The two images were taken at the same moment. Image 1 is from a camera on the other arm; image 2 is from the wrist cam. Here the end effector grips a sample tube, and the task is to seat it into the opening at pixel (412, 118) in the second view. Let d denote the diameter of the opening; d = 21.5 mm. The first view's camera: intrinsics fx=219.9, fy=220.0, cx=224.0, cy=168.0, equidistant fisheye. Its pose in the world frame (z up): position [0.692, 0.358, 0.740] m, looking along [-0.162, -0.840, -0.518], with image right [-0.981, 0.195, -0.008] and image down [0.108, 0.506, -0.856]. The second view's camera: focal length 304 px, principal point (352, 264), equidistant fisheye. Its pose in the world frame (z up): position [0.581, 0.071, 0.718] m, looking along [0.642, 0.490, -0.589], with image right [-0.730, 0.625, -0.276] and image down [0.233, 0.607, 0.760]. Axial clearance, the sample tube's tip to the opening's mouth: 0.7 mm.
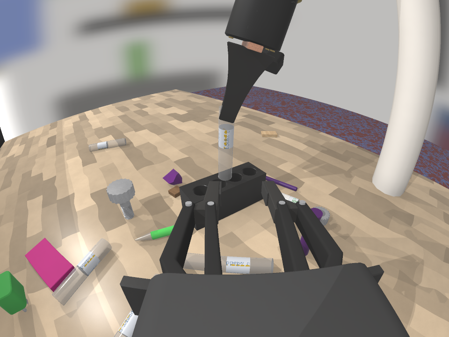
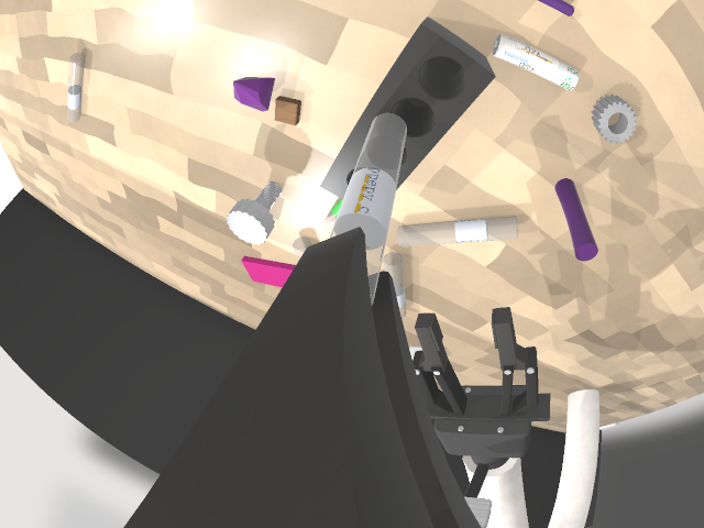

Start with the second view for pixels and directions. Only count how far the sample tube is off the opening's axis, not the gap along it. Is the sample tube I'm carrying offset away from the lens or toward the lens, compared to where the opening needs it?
It's offset away from the lens.

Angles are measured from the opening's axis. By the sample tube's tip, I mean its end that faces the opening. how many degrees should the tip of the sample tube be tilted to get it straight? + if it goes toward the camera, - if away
-2°

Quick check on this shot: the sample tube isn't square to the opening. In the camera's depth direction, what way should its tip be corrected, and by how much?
Away from the camera, 2°

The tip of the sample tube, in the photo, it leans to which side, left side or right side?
left

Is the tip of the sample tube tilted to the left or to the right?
The tip is tilted to the left.
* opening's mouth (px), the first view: (234, 177)
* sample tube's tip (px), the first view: (224, 177)
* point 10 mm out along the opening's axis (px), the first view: (234, 170)
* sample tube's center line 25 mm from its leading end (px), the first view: (225, 161)
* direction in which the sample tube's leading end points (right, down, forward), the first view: [-0.02, 0.82, 0.57]
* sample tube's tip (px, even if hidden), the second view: (389, 127)
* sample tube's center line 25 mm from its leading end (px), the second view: (382, 153)
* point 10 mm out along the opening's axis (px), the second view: (410, 126)
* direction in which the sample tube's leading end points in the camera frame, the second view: [0.22, -0.80, 0.56]
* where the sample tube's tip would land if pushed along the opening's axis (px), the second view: (389, 127)
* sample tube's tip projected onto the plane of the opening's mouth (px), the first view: (224, 177)

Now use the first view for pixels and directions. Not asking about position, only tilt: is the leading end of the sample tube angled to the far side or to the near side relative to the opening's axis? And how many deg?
4° to the far side

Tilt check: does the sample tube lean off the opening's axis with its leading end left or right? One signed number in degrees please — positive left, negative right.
2

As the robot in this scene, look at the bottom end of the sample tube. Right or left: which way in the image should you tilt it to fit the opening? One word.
right

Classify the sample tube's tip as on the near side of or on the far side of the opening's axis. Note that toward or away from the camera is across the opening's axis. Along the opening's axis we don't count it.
near side

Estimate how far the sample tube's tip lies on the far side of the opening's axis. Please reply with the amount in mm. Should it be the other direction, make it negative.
-1.3
